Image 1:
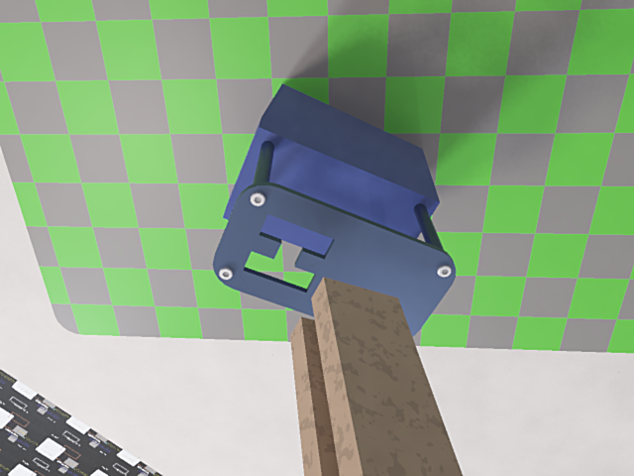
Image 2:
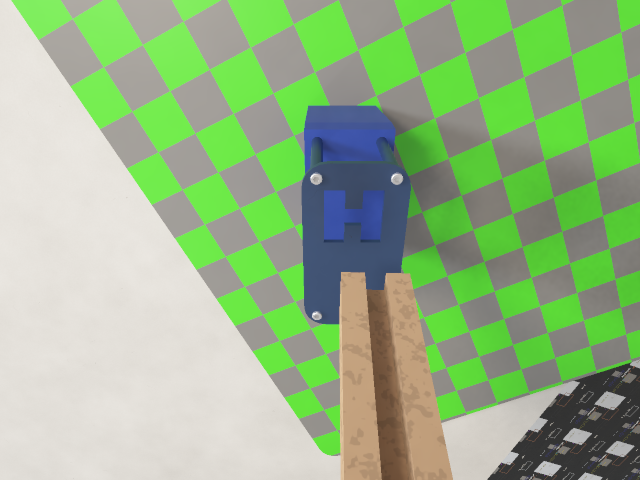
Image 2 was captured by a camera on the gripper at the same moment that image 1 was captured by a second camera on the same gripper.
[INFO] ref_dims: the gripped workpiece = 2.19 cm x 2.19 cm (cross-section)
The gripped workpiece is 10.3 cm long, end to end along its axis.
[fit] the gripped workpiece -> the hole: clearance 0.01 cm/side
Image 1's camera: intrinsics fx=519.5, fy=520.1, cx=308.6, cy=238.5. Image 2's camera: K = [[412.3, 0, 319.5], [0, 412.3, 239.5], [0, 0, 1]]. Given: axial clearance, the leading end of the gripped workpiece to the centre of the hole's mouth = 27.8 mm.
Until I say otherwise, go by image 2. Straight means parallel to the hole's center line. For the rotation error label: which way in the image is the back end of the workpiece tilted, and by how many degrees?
Left, 3°
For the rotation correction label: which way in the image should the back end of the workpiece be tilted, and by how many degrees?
Right, 3°
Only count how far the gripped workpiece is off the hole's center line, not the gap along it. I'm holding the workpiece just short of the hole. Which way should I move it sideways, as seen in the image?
Left.
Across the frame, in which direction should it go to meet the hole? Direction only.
left
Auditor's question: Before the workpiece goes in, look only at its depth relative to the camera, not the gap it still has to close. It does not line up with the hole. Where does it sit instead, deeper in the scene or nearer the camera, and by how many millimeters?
Deeper in the scene, 15.5 mm
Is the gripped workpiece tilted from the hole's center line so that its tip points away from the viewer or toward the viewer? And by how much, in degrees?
Toward, 7 degrees
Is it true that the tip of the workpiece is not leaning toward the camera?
No
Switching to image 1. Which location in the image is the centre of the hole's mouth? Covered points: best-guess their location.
(288, 255)
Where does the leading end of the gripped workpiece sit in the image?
(342, 314)
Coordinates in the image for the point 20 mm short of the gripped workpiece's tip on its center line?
(355, 372)
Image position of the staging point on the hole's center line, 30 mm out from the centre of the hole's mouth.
(284, 316)
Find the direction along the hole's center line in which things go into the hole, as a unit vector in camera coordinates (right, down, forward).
[0.00, -0.51, 0.86]
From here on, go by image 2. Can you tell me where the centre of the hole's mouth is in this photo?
(353, 217)
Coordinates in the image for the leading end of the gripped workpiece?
(372, 294)
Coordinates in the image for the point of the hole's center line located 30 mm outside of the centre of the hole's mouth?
(359, 261)
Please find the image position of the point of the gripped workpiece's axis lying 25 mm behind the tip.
(378, 356)
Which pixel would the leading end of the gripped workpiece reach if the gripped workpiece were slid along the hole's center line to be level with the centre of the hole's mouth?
(364, 250)
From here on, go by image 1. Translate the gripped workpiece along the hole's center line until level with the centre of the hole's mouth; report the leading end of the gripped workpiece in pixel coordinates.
(337, 258)
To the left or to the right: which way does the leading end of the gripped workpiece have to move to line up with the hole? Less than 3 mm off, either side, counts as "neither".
Left
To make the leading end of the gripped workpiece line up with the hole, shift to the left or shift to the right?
Left
